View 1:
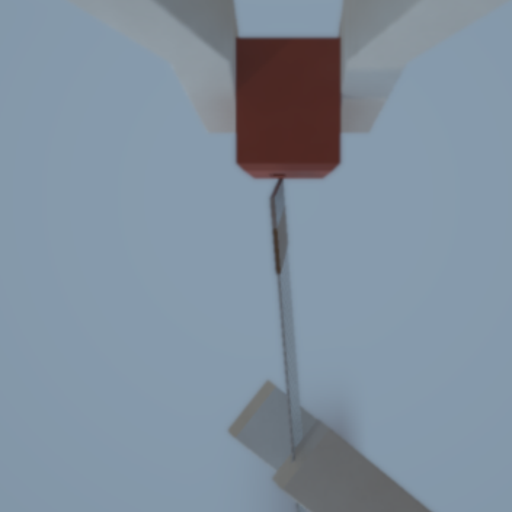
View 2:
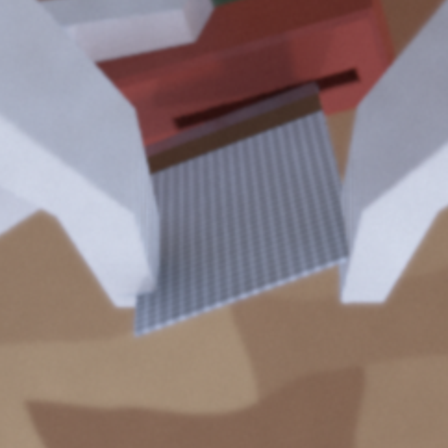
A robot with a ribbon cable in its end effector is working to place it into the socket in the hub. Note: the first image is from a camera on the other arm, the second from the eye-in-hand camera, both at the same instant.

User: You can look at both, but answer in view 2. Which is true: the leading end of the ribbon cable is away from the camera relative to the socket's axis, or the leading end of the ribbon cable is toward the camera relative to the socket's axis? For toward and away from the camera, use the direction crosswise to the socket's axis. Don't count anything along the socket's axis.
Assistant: away
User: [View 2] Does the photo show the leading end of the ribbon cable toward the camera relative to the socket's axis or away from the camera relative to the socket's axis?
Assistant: away
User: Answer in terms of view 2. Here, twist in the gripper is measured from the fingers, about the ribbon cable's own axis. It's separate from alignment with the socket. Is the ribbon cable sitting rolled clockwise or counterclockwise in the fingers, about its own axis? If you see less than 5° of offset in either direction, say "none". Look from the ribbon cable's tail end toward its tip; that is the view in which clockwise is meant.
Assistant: counterclockwise
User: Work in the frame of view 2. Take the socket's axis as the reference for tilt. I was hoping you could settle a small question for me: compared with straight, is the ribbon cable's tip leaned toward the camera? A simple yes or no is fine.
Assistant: No
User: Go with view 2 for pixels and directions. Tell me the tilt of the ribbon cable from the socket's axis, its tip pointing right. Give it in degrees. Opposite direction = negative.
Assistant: -5
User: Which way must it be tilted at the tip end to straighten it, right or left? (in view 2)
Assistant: right
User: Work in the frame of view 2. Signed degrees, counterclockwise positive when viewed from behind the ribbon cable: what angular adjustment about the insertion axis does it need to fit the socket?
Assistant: -3
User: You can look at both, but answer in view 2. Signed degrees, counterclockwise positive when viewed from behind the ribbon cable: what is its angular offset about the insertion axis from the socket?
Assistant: +3
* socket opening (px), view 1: (277, 176)
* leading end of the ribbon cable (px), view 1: (276, 187)
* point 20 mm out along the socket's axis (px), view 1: (277, 314)
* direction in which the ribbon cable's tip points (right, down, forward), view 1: [-0.08, -0.99, -0.12]
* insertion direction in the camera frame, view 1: [0.00, -1.00, 0.01]
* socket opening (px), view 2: (265, 100)
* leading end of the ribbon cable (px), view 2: (229, 116)
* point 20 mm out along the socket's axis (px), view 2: (257, 178)
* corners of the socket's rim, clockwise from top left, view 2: (173, 119), (355, 69), (359, 81), (177, 130)
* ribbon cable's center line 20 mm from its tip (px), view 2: (235, 178)
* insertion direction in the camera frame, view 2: [0.03, -0.61, 0.79]
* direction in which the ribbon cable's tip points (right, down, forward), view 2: [-0.07, -0.51, 0.86]
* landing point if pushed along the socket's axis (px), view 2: (230, 110)
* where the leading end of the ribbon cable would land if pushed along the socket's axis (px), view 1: (276, 175)
